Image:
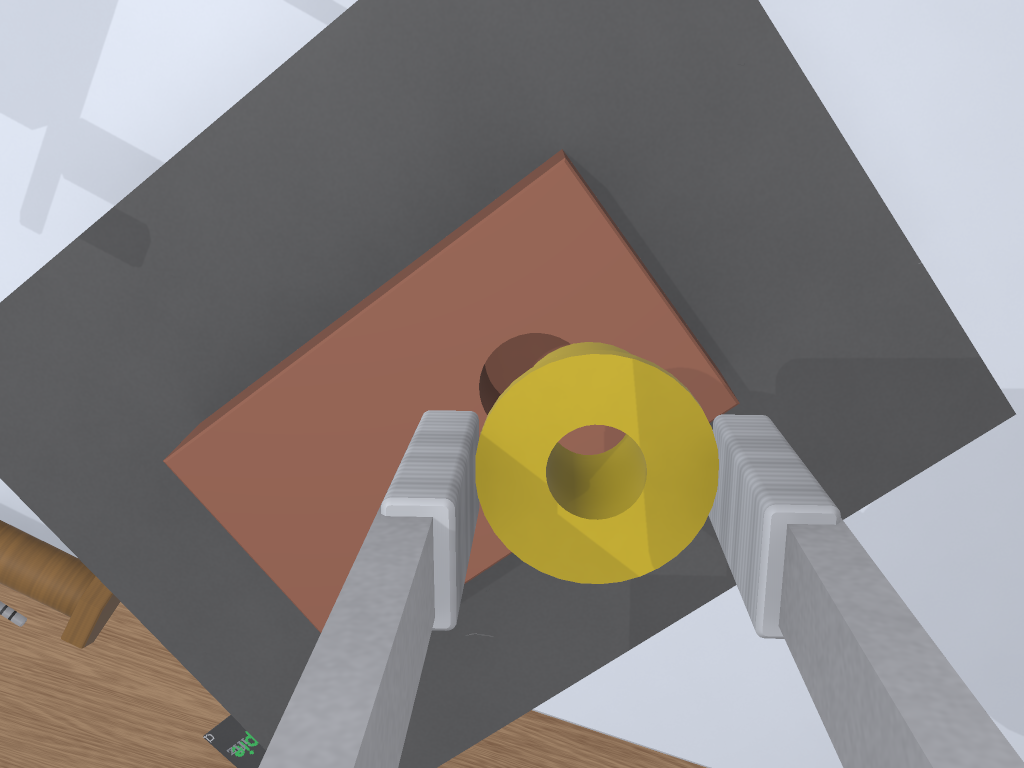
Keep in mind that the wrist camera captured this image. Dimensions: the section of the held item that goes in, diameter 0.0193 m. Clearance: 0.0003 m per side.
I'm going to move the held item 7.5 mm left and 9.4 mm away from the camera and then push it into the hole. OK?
Not yet. Tilt the held item's tail end 3.2° away from the camera, pivoting on its leading end. Then make that move, and slide it straight in.
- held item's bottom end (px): (589, 415)
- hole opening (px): (536, 388)
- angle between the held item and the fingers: 0.0°
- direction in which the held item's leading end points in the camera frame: [0.04, -0.26, 0.96]
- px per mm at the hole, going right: 5.8
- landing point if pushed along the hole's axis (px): (576, 333)
